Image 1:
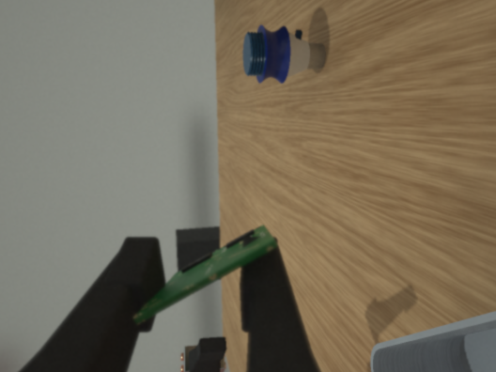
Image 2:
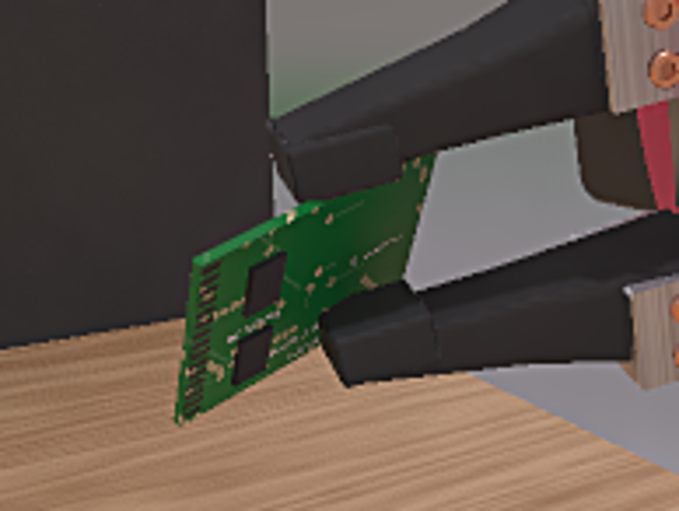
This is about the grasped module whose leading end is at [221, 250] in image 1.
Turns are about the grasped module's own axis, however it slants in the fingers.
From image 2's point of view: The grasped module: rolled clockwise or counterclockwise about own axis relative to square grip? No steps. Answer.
clockwise
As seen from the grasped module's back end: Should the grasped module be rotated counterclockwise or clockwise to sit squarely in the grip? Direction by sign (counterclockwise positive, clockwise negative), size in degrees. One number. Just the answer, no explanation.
-28.5
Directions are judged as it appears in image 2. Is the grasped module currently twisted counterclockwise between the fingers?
no
